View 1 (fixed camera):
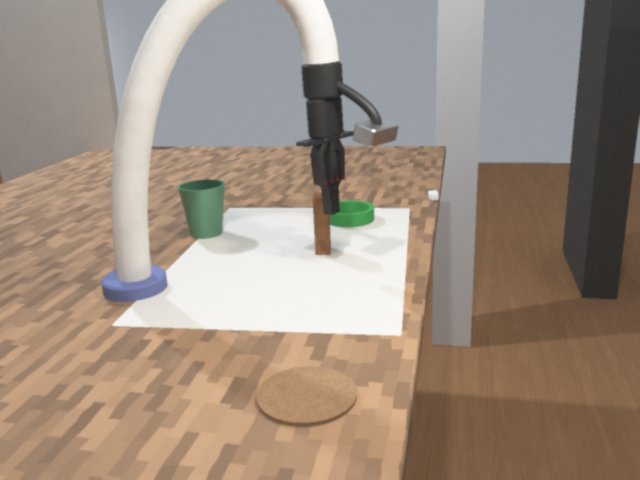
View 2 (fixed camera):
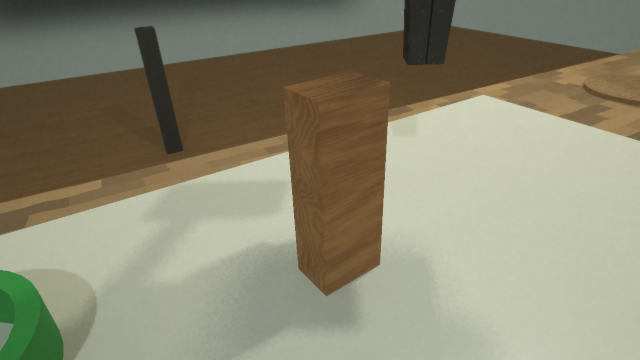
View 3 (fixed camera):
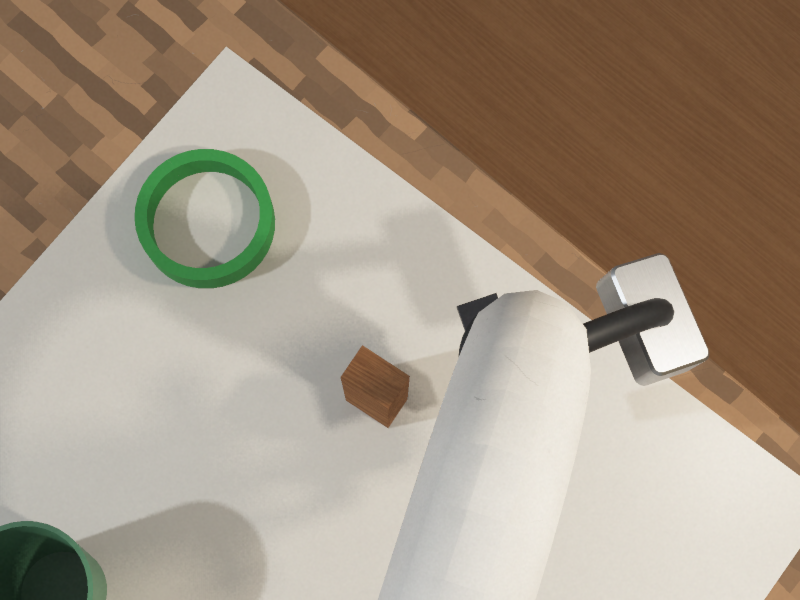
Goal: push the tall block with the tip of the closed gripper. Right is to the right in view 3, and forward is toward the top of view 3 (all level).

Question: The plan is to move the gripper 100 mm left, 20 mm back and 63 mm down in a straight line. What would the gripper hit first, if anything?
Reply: The tall block
